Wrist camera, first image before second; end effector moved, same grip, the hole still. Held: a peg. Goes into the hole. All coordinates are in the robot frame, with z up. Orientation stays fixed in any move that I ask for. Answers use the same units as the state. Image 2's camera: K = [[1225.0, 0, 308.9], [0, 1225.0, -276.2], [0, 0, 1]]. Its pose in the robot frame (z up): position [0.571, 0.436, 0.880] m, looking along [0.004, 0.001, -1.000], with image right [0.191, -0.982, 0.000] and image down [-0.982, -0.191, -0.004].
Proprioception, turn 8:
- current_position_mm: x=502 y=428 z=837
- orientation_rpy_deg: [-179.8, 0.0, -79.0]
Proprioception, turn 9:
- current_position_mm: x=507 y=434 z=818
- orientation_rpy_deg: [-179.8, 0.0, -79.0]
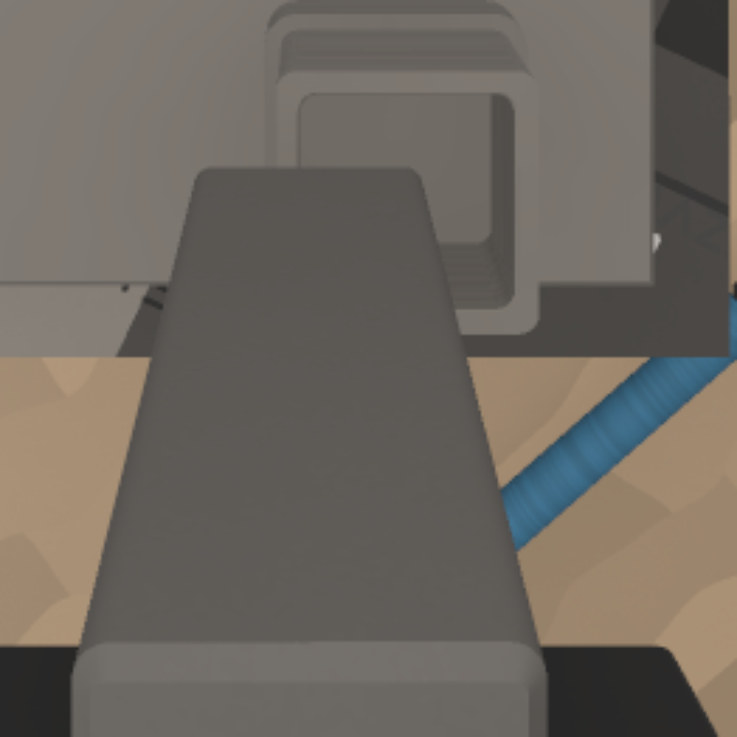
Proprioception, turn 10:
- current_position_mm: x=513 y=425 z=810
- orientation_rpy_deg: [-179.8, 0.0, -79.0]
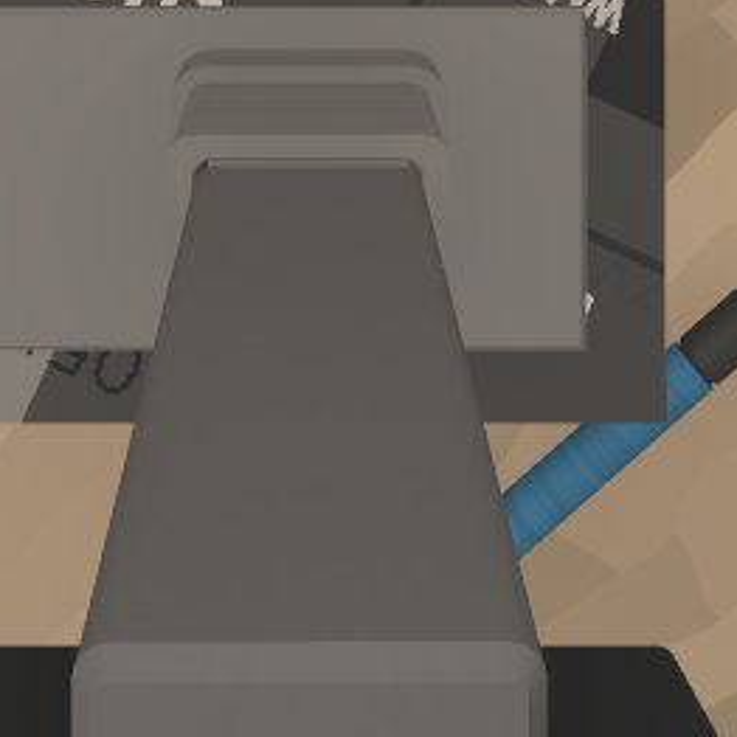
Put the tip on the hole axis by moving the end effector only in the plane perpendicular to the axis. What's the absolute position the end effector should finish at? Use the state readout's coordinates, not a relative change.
x=513 y=425 z=810
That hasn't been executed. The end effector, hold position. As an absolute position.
x=513 y=425 z=810
